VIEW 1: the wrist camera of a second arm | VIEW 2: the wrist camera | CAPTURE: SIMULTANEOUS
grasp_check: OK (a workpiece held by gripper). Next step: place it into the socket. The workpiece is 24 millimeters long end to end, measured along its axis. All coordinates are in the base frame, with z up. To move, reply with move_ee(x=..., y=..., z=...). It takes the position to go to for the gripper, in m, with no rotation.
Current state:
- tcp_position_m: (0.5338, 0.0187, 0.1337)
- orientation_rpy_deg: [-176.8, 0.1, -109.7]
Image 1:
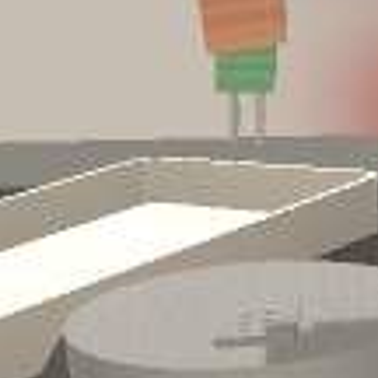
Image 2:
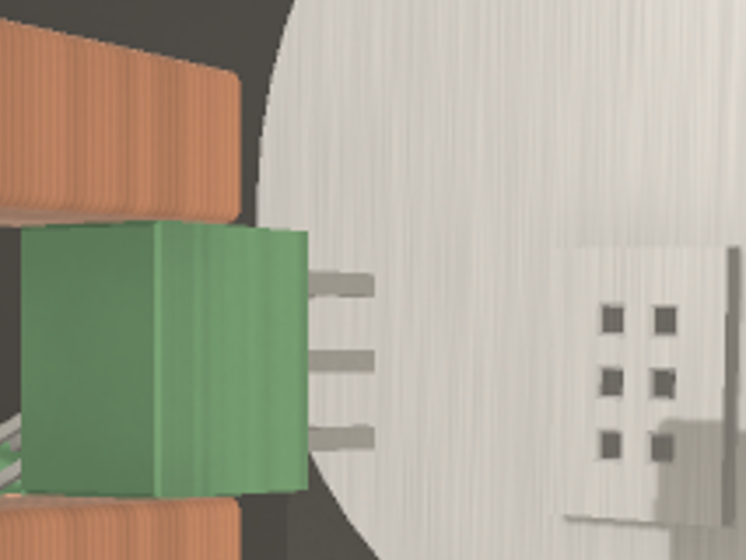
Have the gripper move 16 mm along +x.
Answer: move_ee(x=0.5498, y=0.0187, z=0.1337)
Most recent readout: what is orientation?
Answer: [-176.8, 0.1, -109.7]
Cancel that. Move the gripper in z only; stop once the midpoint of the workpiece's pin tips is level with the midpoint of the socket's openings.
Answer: move_ee(x=0.5338, y=0.0187, z=0.0968)
